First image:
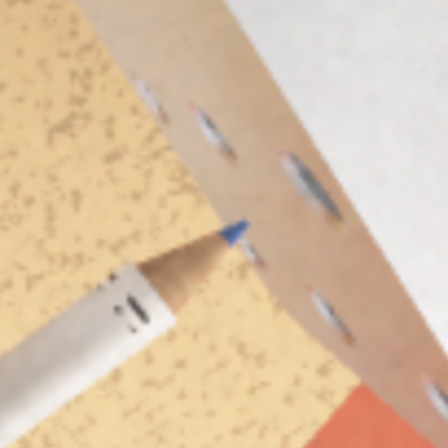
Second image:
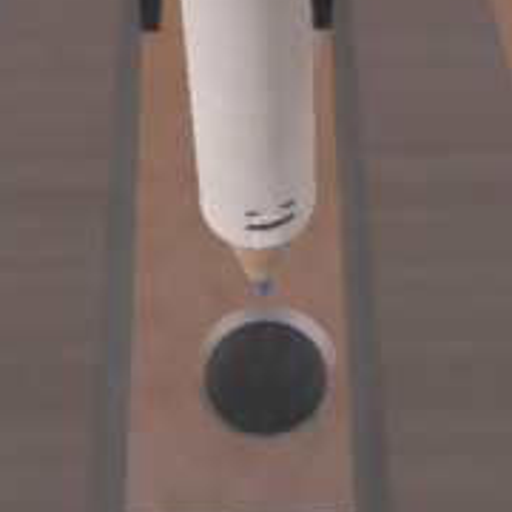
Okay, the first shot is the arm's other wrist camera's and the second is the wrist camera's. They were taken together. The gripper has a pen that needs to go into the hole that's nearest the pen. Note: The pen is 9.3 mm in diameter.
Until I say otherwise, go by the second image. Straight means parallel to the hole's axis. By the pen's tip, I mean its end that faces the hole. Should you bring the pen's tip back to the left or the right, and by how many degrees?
The left, 2.0°
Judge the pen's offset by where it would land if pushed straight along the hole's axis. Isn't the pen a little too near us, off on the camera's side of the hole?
No
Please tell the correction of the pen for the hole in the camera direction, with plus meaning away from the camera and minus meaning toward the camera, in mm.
-2.9 mm
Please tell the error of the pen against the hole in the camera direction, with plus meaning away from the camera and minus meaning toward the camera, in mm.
+2.9 mm
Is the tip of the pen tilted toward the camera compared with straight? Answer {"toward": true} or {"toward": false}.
{"toward": false}
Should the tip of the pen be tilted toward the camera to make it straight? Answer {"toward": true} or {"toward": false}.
{"toward": true}
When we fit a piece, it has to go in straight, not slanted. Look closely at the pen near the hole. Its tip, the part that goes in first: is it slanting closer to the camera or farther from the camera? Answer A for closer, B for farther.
B
